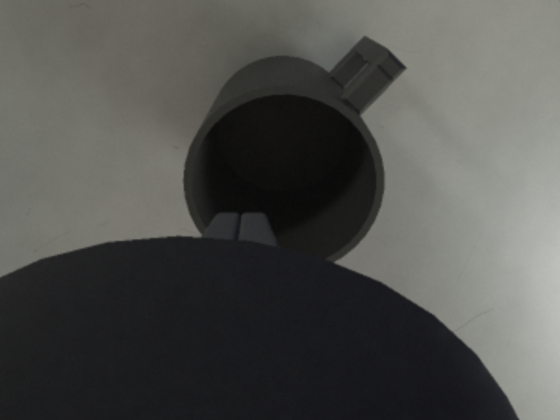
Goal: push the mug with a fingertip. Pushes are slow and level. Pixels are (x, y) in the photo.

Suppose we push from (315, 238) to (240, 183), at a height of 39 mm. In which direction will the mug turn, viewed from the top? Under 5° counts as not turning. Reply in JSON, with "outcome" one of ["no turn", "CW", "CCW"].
{"outcome": "CW"}

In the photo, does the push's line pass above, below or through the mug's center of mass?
Below it

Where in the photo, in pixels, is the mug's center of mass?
(290, 139)

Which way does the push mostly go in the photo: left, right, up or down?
left
